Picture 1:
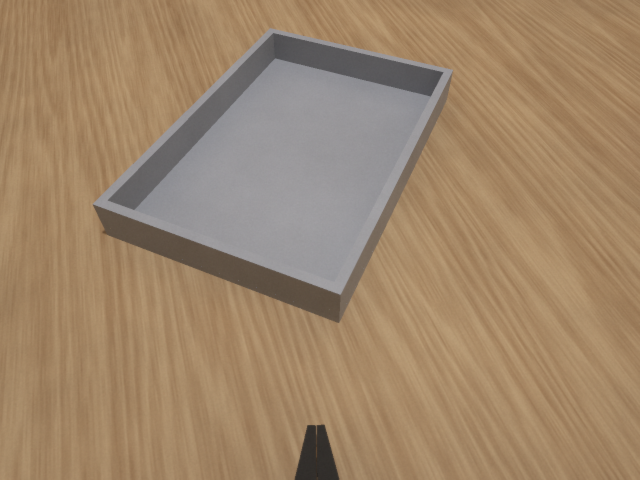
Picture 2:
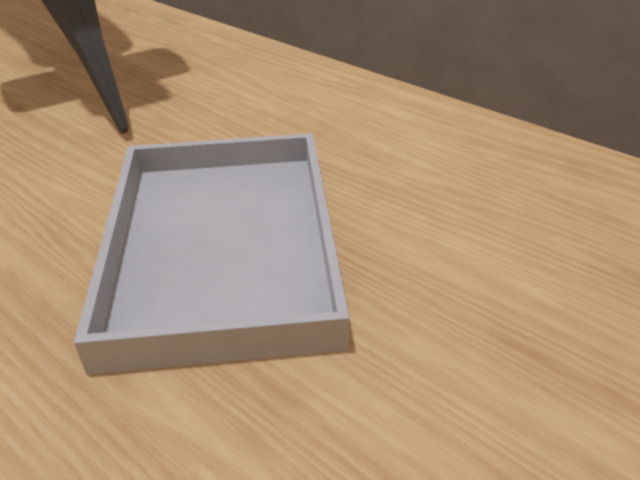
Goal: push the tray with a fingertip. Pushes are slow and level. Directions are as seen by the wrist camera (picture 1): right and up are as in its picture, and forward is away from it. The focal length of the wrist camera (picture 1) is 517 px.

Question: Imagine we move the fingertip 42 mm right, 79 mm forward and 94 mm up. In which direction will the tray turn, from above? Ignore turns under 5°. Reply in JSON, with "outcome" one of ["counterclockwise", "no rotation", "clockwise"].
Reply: {"outcome": "no rotation"}
